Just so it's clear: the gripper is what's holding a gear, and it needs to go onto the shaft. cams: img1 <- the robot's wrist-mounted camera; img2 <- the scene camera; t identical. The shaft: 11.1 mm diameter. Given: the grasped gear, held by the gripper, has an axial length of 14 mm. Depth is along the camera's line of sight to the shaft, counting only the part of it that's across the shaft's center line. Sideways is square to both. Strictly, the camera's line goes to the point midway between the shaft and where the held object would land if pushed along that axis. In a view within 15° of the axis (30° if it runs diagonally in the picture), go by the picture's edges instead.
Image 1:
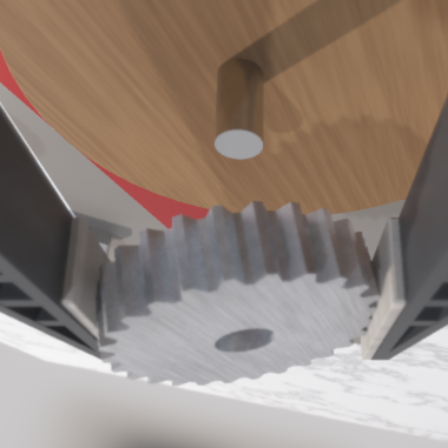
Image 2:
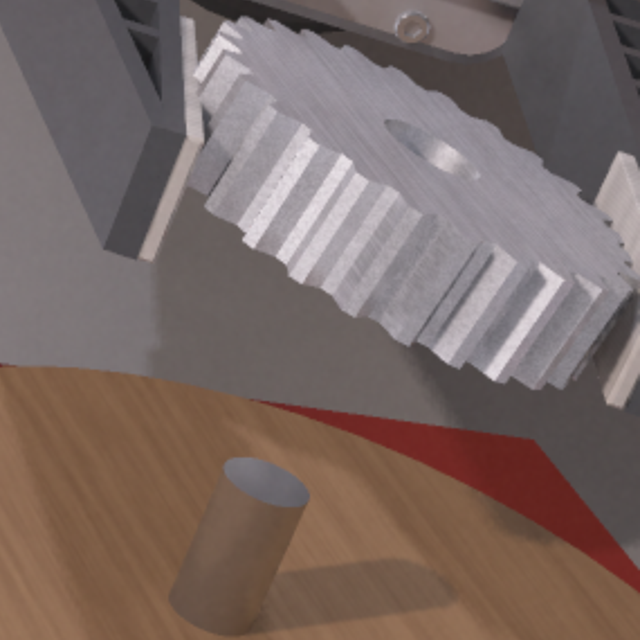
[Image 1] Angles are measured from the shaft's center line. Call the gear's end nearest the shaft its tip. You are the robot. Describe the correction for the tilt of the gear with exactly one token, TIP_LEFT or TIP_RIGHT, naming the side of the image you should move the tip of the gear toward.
TIP_RIGHT
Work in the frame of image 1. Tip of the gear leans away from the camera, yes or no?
Yes
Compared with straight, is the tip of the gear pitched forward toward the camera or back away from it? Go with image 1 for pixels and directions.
The tip is pitched back away from the camera.
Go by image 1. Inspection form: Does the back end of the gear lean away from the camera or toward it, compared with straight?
The back end leans 4° toward the camera.
